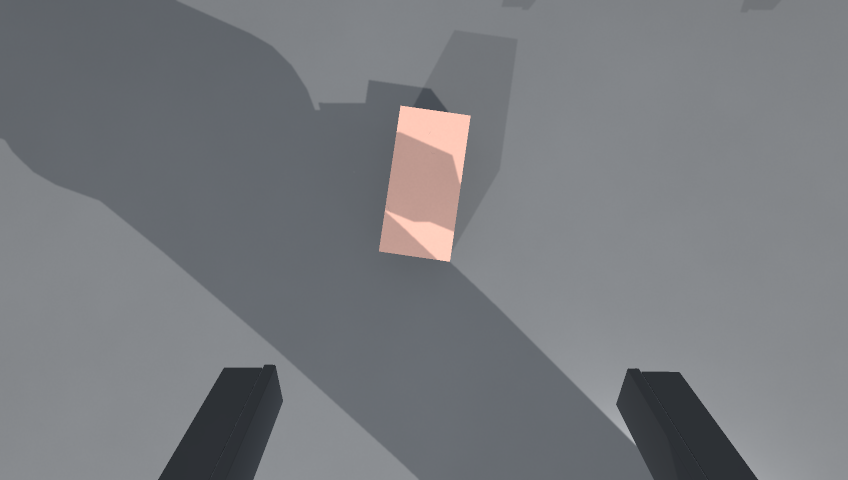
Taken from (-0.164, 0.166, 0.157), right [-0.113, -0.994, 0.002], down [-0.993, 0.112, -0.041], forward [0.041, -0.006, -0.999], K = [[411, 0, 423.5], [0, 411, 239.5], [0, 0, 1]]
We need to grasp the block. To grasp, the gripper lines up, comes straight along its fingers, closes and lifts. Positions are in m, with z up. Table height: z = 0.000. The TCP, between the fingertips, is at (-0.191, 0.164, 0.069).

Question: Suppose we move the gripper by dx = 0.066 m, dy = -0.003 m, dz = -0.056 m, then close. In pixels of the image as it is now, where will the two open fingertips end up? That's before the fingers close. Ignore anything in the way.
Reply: (326, 145) and (529, 147)

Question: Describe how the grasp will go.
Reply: It's held firmly, and lifts cleanly.
